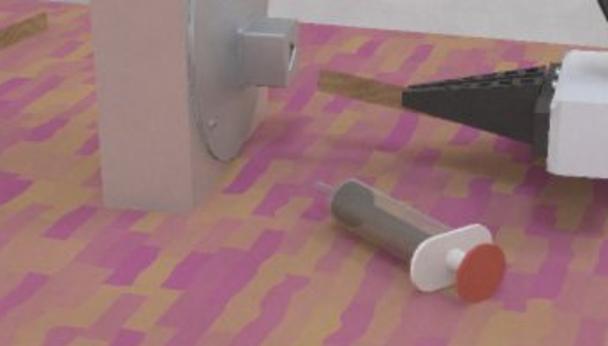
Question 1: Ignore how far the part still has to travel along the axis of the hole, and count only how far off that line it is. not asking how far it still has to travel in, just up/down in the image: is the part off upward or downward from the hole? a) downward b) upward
a
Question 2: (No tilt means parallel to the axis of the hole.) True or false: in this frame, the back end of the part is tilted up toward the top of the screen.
False
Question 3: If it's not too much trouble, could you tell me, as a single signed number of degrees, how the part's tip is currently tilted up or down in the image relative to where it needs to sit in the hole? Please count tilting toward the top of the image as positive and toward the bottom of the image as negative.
+9°
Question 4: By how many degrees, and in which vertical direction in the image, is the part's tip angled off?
9° up
